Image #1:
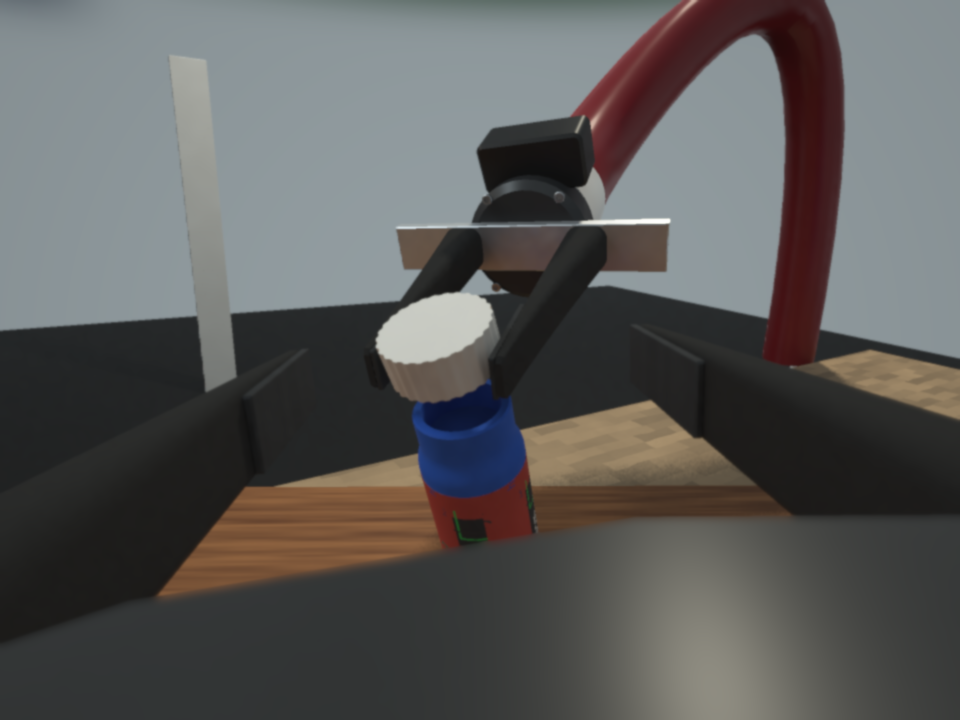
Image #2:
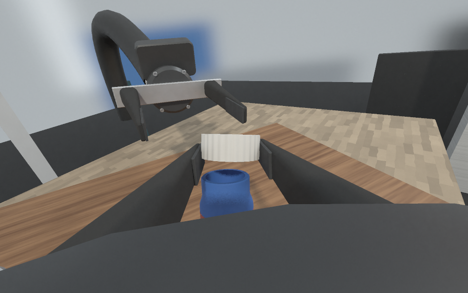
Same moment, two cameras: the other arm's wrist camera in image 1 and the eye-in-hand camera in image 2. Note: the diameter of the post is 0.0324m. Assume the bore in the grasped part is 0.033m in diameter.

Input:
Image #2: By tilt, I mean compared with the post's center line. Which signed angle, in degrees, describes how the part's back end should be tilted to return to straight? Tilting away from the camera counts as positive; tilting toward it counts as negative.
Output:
-6°

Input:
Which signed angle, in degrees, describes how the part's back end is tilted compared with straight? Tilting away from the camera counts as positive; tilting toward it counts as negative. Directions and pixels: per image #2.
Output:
+6°

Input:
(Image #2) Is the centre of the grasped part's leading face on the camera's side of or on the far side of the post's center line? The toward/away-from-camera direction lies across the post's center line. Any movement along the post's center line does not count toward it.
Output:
camera's side

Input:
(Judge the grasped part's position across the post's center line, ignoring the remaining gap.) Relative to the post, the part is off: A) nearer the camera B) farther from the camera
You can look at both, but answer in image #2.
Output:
A

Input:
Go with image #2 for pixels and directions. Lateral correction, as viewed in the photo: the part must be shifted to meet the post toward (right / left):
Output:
Left

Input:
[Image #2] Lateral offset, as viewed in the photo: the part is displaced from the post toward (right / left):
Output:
Right

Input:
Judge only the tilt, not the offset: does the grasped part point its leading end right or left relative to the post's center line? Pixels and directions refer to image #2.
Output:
left
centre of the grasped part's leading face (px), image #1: [447, 363]
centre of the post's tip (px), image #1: [461, 404]
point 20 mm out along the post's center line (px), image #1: [449, 352]
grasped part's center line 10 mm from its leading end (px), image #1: [438, 338]
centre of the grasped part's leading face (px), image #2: [230, 157]
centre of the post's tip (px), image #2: [225, 175]
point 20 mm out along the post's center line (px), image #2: [223, 146]
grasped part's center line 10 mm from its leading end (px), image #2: [230, 142]
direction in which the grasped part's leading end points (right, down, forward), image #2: [-0.02, 1.00, 0.07]
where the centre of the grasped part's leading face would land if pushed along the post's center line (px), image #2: [231, 177]
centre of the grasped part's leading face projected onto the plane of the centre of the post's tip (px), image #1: [454, 396]

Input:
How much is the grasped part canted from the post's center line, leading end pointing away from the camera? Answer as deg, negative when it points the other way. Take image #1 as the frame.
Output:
+4

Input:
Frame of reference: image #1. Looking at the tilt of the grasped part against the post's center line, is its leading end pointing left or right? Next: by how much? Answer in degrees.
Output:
6 deg right

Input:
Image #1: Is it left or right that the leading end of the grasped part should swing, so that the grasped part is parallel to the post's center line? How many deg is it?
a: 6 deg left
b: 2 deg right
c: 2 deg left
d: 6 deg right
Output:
a
